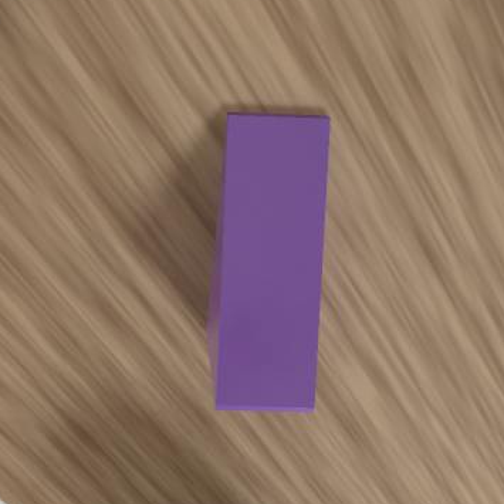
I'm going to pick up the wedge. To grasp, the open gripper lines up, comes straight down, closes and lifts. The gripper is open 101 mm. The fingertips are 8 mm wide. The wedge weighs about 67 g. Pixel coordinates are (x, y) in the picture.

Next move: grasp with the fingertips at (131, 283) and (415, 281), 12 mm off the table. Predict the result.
It's held firmly, and lifts cleanly.
